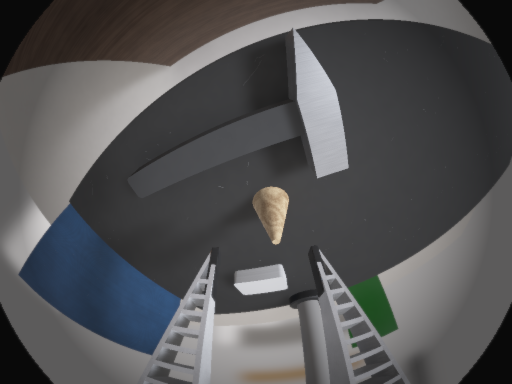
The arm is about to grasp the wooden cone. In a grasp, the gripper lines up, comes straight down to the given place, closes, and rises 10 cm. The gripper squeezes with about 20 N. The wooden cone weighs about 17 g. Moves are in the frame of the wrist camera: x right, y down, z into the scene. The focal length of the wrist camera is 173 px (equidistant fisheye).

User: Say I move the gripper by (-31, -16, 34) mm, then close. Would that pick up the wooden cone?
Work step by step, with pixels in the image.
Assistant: Open fingertips: (196, 222) and (268, 223)
Their height above the table: 35 mm
Way in: a finger hits the wooden cone at (276, 239).
Answer: No

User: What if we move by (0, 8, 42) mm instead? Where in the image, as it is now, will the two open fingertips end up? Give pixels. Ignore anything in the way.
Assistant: (229, 245) and (296, 244)

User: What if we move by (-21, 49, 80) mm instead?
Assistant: (218, 265) and (272, 266)

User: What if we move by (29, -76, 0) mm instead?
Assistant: (258, 150) and (342, 154)

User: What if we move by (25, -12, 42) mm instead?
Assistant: (253, 226) and (320, 224)

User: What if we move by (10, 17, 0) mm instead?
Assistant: (234, 271) and (318, 267)

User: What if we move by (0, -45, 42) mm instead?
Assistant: (228, 193) and (298, 193)

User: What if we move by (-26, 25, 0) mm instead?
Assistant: (192, 277) and (275, 280)
